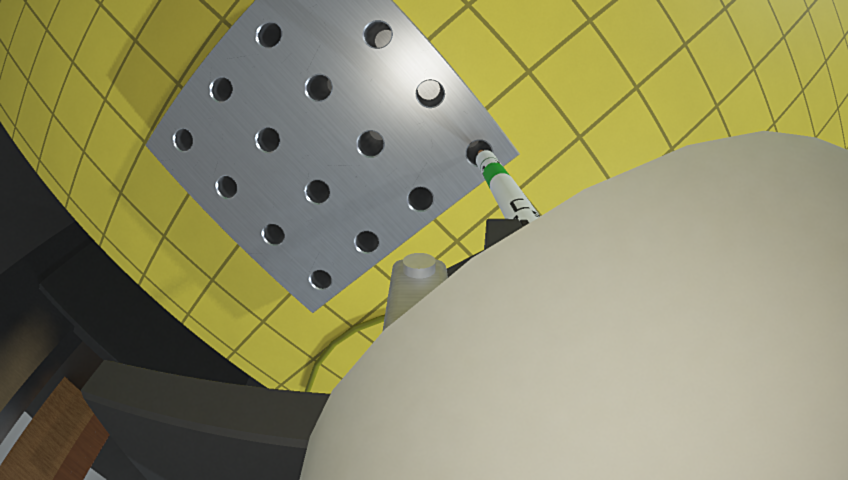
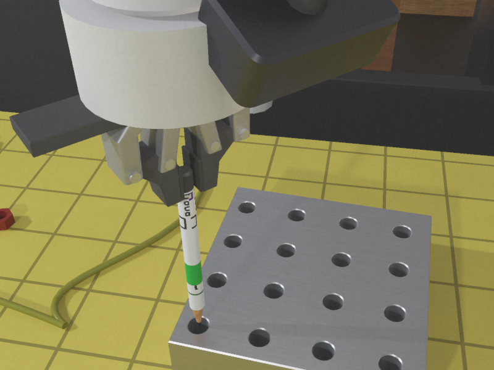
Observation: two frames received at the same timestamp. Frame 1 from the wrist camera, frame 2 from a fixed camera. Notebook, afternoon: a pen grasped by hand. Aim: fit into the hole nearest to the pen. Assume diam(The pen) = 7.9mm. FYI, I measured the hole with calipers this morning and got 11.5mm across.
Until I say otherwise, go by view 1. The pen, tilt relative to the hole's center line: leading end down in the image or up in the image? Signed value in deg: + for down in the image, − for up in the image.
0
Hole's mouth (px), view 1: (479, 153)
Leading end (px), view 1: (479, 150)
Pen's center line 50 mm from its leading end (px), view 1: (502, 185)
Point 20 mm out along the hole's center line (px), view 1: (486, 164)
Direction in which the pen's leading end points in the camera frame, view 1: [0.00, -0.44, 0.90]
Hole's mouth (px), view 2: (198, 324)
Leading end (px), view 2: (199, 326)
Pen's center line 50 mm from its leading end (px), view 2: (192, 259)
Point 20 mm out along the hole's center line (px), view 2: (195, 299)
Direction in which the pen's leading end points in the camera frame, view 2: [0.02, 0.79, 0.61]
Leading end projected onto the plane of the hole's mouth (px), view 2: (199, 326)
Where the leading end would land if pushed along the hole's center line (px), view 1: (479, 150)
